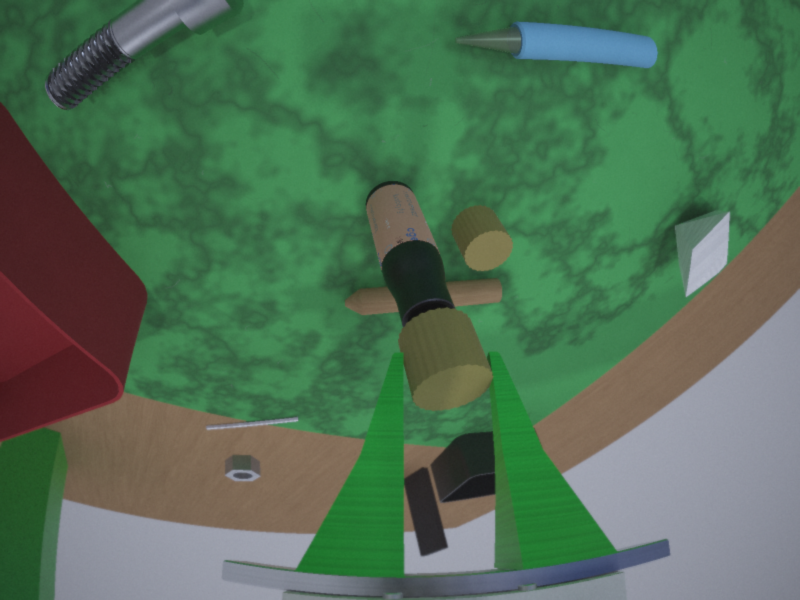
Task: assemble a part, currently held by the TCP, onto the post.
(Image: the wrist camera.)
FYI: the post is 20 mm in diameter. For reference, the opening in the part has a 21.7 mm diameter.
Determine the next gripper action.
Shift the part 1.0 mm closer to the camera. Then push it straight on.
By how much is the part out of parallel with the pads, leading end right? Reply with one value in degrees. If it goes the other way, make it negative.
-11
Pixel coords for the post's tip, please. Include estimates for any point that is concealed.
(429,319)
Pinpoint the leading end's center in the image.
(435,334)
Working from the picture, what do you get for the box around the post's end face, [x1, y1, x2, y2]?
[402, 299, 456, 337]
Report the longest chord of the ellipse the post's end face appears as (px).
56
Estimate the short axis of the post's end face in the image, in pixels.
35
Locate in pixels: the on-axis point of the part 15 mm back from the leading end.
(446,369)
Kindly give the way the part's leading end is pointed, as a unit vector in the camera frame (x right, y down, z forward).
[-0.20, -0.70, 0.68]
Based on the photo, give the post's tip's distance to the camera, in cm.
14.5 cm
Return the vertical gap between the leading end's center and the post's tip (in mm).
6.4
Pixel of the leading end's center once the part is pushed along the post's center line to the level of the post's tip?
(430,320)
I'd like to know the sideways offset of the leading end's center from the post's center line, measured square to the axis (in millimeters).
1.1
